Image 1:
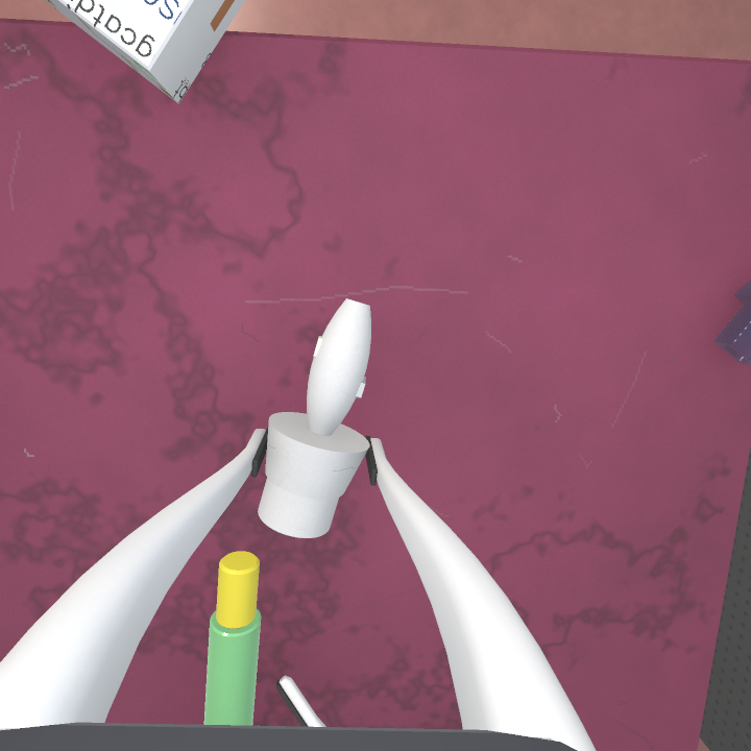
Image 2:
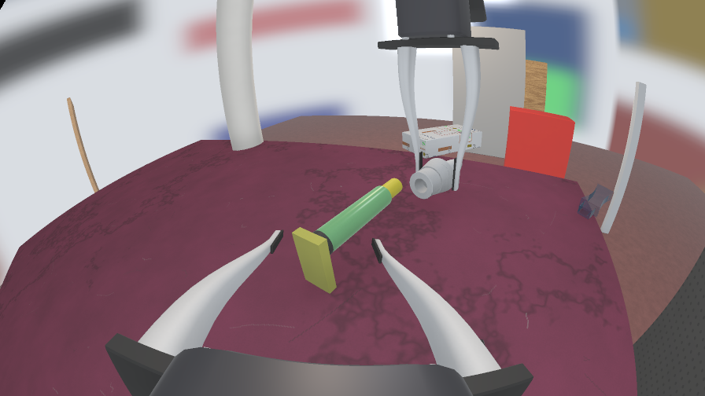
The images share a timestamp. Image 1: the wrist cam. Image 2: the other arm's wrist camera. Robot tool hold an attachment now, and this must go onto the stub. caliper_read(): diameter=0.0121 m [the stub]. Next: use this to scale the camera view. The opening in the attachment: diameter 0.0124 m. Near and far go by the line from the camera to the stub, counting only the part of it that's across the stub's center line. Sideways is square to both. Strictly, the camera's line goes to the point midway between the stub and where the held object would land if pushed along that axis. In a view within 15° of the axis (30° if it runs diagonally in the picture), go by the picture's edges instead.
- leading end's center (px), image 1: (294, 518)
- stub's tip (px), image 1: (239, 560)
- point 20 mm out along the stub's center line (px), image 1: (243, 500)
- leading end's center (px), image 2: (420, 185)
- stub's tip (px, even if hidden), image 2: (396, 184)
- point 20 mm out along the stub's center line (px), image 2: (407, 175)
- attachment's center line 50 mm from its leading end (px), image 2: (450, 168)
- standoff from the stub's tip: 13.5 mm
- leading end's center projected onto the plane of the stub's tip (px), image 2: (413, 192)
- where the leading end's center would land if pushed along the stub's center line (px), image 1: (290, 557)
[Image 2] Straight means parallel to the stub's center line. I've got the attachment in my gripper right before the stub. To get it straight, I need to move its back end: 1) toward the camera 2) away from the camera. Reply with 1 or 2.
2
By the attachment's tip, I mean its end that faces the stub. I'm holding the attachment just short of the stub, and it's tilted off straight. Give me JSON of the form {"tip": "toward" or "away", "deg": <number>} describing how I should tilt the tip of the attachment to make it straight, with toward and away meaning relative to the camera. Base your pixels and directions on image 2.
{"tip": "toward", "deg": 7}
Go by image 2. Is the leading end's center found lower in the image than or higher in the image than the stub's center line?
lower
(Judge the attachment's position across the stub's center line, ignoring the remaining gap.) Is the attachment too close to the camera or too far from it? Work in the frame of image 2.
Too close
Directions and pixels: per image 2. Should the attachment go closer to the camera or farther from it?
Farther
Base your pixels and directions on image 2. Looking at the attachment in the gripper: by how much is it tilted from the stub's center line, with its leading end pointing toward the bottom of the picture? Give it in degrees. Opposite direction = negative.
-8
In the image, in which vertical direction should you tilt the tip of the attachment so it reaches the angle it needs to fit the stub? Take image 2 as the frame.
Down
